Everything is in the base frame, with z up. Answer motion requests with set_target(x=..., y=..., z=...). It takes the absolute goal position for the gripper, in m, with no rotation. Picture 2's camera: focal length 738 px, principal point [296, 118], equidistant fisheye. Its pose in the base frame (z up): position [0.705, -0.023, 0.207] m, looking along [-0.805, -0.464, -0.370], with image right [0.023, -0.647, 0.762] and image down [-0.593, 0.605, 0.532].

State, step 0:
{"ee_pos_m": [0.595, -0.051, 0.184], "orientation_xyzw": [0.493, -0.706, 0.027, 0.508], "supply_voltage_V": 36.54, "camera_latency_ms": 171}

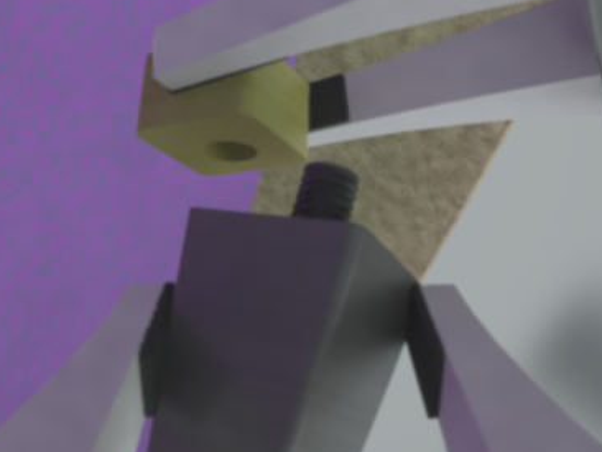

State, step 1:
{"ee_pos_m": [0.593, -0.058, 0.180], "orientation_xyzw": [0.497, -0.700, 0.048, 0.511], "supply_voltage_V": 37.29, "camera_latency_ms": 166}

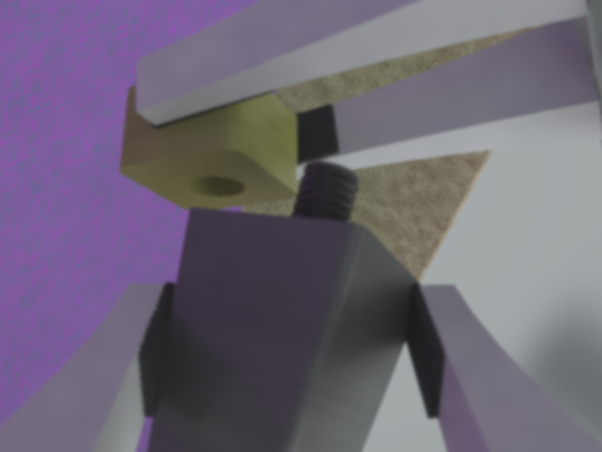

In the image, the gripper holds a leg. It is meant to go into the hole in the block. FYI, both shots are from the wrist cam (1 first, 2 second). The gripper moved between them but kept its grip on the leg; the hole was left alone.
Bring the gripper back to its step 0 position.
set_target(x=0.595, y=-0.051, z=0.184)
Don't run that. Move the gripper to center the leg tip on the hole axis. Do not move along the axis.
set_target(x=0.580, y=-0.047, z=0.163)
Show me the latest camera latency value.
166 ms
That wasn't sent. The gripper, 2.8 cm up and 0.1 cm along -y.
set_target(x=0.593, y=-0.059, z=0.208)
